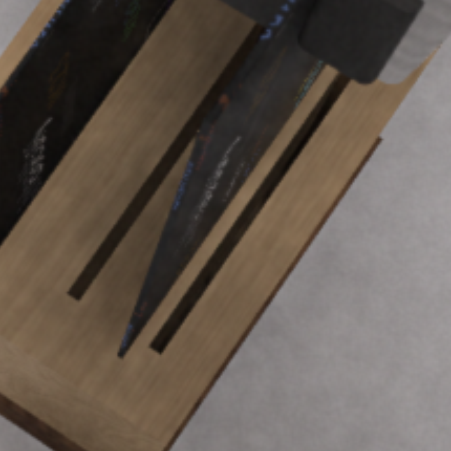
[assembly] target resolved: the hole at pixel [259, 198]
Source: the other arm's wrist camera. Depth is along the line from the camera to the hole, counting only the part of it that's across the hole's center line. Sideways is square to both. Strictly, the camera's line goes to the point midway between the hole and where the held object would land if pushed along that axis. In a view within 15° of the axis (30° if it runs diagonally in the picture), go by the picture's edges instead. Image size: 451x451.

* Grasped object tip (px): [227, 202]
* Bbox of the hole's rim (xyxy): [148, 47, 368, 354]
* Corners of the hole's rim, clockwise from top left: [355, 47], [368, 55], [161, 354], [148, 345]
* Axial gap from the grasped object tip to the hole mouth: 9 mm
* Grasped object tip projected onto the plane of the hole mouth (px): [217, 222]

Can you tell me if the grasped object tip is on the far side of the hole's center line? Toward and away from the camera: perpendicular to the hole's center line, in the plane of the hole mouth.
No

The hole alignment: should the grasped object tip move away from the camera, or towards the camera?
Away

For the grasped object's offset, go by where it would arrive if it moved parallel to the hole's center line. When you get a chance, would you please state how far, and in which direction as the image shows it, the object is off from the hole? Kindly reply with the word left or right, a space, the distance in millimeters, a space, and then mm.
left 4 mm

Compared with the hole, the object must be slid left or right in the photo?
Right
